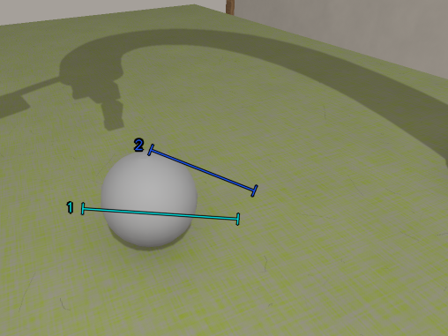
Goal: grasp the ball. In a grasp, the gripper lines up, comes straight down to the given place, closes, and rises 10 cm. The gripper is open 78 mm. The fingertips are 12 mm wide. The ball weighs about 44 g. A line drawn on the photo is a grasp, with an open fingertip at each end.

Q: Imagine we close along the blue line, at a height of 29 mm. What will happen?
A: The fingers miss it, and close on air.
